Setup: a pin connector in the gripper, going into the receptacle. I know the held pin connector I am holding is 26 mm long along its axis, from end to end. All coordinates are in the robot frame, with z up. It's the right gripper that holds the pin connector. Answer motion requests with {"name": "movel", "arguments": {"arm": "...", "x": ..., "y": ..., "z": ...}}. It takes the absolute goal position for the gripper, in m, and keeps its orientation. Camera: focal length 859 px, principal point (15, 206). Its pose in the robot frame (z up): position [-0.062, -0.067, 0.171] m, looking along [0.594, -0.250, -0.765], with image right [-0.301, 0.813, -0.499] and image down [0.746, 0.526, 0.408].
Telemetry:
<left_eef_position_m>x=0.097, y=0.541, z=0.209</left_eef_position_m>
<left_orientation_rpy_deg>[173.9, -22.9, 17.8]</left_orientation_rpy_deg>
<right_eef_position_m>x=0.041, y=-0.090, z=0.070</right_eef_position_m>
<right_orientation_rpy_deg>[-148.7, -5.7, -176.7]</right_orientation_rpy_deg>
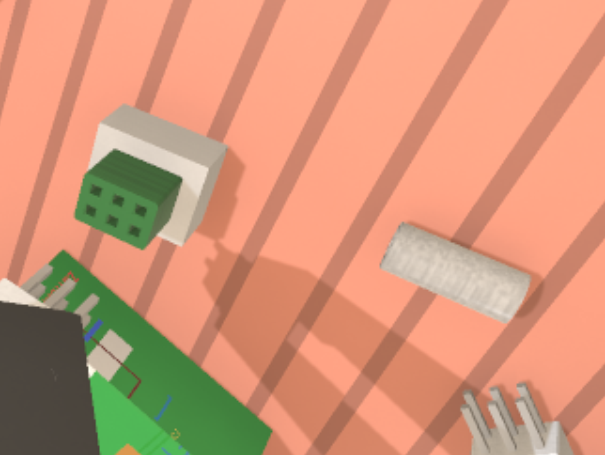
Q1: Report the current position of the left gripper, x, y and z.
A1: x=0.097, y=0.541, z=0.209

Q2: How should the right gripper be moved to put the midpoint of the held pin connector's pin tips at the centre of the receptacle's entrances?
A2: {"name": "movel", "arguments": {"arm": "right", "x": 0.037, "y": -0.094, "z": 0.045}}
